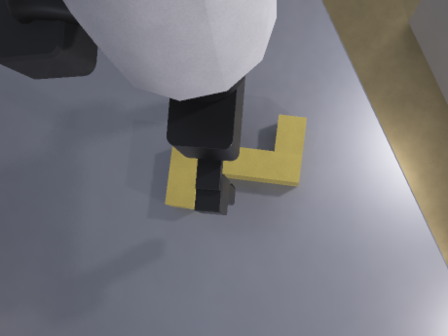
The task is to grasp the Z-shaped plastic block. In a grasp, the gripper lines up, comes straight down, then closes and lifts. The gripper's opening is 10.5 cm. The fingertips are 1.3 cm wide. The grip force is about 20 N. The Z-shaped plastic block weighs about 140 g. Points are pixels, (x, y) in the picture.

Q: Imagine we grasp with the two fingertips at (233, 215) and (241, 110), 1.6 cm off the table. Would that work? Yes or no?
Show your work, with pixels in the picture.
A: Way in: clear.
The fingers overlap it by 1.4 cm from their tips.
Width at the pads: 2.7 cm
Once gripped, the pads press on it head-on.
Weight: about 140 g
Center of mass: (237, 163), 0.1 cm horizontally from the middle of where it's gripped
The pads can hold that.
Answer: Yes
